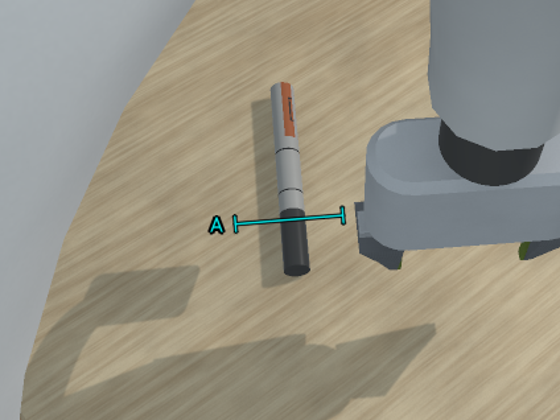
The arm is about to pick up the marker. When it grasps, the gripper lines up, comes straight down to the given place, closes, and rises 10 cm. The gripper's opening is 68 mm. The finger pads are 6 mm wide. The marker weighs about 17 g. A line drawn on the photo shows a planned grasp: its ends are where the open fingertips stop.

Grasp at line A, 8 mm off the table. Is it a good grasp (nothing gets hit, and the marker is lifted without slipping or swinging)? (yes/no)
yes
